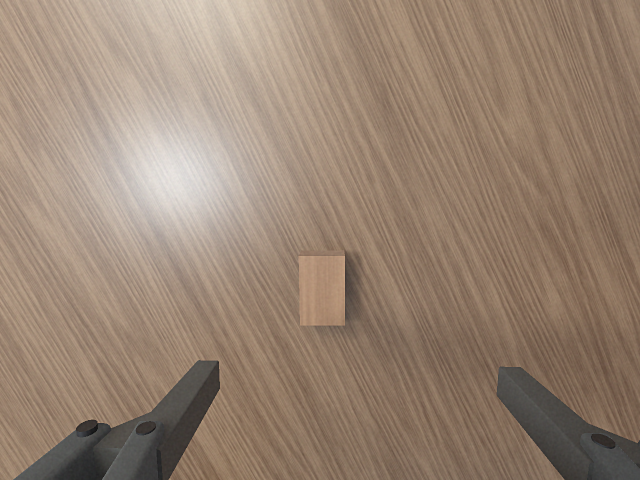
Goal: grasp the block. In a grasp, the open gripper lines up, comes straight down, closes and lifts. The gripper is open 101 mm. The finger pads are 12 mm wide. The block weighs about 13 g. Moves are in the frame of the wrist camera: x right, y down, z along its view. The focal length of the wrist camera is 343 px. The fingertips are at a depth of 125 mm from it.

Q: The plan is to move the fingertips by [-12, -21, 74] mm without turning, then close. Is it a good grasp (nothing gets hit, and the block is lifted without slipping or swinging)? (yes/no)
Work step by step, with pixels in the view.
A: Open fingertips: [236, 289] and [410, 291]
Their height above the table: 22 mm
Way in: clear.
Between the pads: nothing. They close 4 mm short of it.
Answer: no

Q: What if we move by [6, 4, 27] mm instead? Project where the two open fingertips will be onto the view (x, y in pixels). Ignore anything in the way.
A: [251, 359] and [480, 364]

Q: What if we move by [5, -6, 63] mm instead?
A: [261, 319] and [446, 322]
